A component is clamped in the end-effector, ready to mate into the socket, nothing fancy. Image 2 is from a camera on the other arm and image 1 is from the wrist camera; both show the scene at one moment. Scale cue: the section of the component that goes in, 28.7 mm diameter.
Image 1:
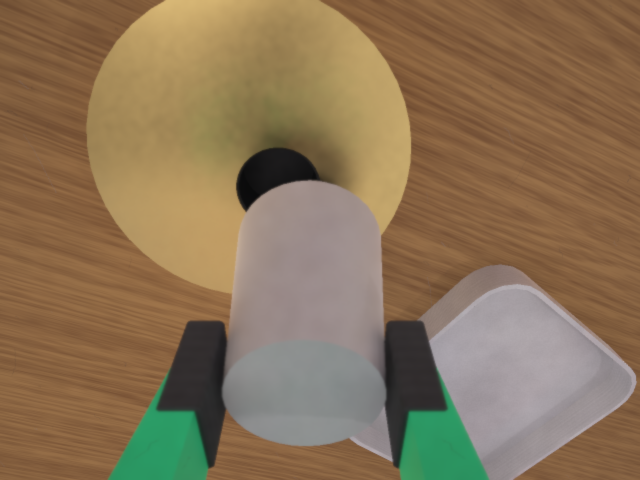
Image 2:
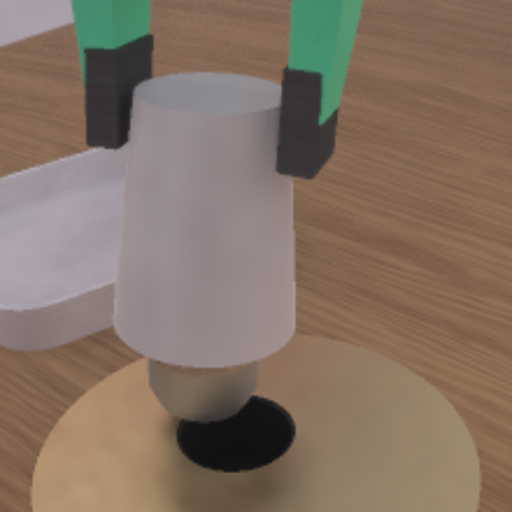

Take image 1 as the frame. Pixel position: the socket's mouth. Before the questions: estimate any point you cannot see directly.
[278, 188]
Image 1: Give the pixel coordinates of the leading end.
[311, 209]
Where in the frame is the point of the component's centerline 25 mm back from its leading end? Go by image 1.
[309, 247]
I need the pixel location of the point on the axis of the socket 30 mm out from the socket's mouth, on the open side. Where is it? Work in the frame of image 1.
[278, 224]
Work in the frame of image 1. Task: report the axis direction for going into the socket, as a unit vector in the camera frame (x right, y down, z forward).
[-0.08, -0.47, 0.88]
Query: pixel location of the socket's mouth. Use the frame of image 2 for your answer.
[235, 431]
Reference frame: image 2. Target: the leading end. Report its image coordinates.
[202, 395]
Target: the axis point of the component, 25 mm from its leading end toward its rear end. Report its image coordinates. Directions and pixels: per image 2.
[204, 314]
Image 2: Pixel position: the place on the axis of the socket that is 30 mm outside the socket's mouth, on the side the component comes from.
[227, 336]
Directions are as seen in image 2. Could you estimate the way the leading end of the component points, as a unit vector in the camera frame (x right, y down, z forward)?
[-0.06, 0.78, 0.62]
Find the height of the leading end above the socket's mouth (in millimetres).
4 mm
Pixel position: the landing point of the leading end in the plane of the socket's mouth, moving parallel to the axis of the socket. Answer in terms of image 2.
[203, 408]
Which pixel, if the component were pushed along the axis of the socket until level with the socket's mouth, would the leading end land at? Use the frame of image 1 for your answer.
[310, 205]
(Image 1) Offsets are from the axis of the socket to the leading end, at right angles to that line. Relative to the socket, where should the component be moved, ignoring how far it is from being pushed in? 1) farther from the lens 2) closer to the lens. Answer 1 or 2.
2
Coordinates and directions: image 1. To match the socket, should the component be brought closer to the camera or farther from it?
Closer
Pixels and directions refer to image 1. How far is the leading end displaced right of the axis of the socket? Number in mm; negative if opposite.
+11
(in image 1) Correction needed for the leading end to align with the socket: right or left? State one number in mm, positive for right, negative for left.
-11
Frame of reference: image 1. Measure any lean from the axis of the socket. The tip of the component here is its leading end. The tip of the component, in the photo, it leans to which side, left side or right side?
right
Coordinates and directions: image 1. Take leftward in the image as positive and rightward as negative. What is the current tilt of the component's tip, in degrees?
-5°
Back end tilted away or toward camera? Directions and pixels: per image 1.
away
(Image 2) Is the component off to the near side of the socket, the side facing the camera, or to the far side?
far
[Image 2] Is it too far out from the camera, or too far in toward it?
Too far out from the camera, 11 mm.
